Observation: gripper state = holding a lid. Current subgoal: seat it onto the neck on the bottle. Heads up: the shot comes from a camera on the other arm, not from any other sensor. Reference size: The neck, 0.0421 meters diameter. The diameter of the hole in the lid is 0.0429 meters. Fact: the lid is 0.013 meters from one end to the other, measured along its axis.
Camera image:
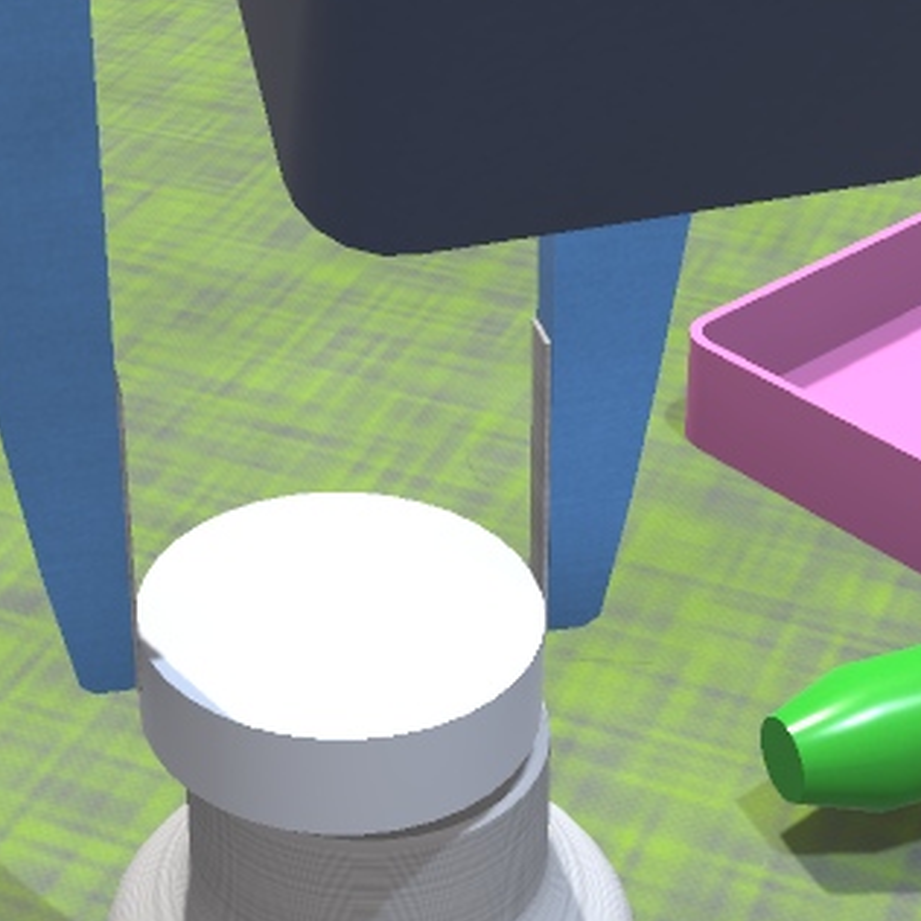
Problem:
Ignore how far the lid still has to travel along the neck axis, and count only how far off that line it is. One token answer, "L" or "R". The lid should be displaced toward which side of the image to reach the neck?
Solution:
R
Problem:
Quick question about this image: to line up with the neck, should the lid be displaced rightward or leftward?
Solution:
It should be displaced rightward.
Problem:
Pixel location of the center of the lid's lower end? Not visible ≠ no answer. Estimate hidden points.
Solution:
[339, 699]
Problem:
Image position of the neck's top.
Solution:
[366, 719]
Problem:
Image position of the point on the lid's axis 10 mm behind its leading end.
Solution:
[339, 627]
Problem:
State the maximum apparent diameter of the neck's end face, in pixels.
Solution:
351 px
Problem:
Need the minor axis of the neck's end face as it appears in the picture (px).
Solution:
226 px
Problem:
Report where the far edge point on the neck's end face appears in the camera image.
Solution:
[363, 613]
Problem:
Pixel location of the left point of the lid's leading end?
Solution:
[140, 699]
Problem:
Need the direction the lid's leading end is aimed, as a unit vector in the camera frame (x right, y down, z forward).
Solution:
[0.02, 0.91, 0.41]
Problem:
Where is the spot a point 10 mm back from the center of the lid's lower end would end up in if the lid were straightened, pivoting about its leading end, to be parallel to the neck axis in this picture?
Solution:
[338, 628]
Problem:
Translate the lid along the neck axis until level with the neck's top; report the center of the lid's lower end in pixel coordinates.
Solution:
[340, 724]
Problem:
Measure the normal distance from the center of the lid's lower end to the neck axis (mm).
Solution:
3.1 mm
